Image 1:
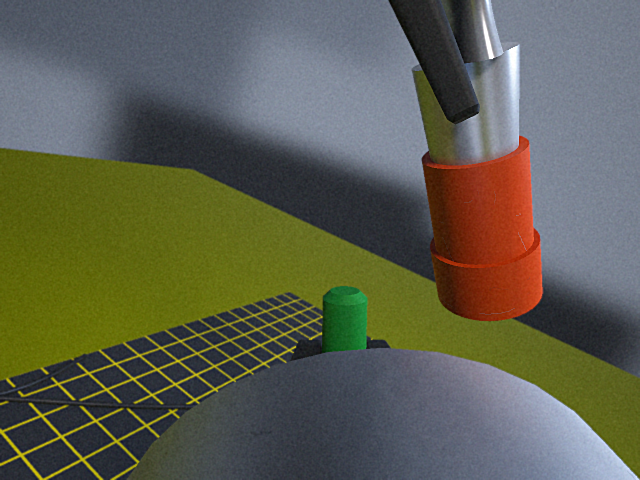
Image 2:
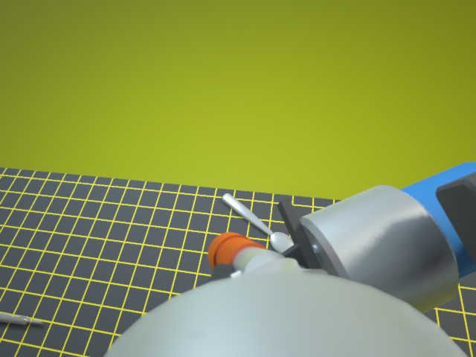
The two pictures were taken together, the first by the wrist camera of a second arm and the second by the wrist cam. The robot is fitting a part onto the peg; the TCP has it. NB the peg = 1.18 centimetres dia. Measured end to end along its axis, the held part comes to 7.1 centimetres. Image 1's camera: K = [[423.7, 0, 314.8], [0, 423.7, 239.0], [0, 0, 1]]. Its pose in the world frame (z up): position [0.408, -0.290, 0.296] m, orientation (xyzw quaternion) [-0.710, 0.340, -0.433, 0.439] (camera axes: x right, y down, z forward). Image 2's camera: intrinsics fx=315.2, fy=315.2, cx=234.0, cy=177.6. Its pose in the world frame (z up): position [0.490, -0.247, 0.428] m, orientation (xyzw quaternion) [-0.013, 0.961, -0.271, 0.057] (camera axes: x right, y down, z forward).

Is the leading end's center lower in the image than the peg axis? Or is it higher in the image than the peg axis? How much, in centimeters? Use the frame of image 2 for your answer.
3.45 cm higher
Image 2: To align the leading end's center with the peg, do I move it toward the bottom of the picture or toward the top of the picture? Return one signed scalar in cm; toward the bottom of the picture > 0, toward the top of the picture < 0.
3.45
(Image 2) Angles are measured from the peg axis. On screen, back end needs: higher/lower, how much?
Higher, 8°
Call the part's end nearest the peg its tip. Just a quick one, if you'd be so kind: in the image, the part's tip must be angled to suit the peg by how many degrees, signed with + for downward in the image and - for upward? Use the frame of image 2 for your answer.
+8°
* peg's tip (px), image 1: (344, 290)
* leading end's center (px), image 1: (487, 291)
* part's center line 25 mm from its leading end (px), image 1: (477, 191)
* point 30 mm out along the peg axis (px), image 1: (346, 174)
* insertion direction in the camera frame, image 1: [0.00, 0.98, 0.19]
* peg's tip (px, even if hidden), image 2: (229, 326)
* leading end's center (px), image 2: (229, 254)
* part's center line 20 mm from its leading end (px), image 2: (241, 261)
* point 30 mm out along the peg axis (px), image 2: (224, 343)
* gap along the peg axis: 0.40 cm
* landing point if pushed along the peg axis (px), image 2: (229, 254)
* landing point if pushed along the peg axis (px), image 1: (486, 307)
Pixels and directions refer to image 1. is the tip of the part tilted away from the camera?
yes
